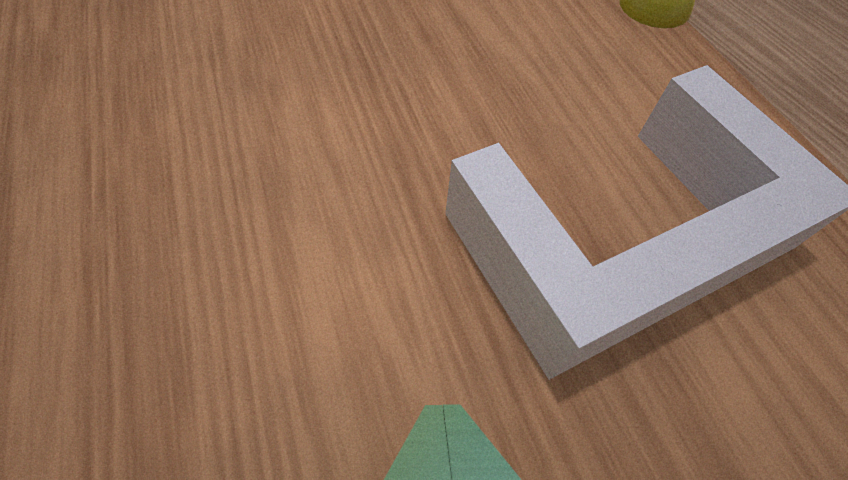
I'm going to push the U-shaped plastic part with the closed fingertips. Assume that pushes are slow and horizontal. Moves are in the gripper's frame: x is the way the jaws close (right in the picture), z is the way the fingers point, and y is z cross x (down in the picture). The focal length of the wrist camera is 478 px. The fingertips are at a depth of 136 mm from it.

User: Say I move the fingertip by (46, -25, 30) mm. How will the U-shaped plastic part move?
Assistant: It slides along with almost no turn.

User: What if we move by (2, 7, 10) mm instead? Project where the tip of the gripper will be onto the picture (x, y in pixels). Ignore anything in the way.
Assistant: (444, 420)

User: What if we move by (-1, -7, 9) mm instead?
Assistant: (436, 385)

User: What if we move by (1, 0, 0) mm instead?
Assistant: (445, 423)
